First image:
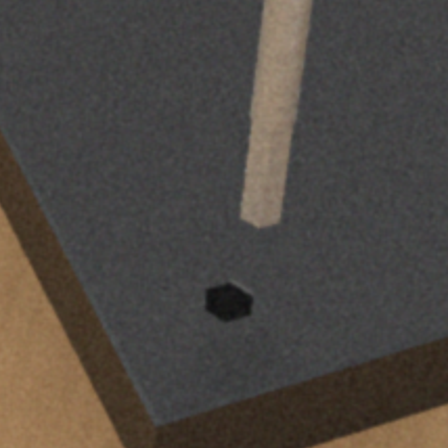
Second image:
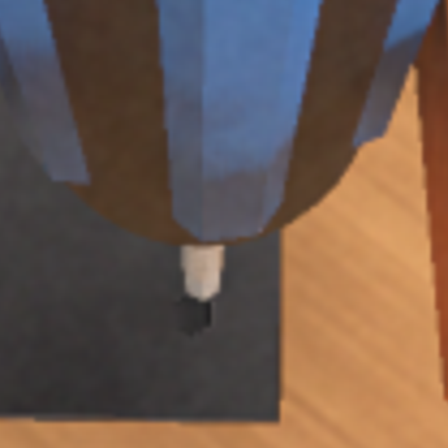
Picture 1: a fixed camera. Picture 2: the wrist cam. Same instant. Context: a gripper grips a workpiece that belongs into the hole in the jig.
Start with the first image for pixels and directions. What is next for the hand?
Tilt the workpiece's rear end 7° toward the camera, pivoting on its tip. Move the workpiece 2 mm left and 1 mm toward the camera. Then guide it straight in.
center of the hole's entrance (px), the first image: [228, 301]
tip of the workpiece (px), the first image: [260, 214]
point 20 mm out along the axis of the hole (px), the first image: [245, 131]
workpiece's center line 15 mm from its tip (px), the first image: [279, 65]
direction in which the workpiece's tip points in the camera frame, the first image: [-0.02, 0.81, 0.58]
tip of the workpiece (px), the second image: [202, 282]
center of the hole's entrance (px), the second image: [193, 313]
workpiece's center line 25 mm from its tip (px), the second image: [202, 227]
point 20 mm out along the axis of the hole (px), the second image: [216, 296]
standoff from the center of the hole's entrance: 9 mm
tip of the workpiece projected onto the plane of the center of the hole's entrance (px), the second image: [192, 291]
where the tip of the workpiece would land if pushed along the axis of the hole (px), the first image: [252, 291]
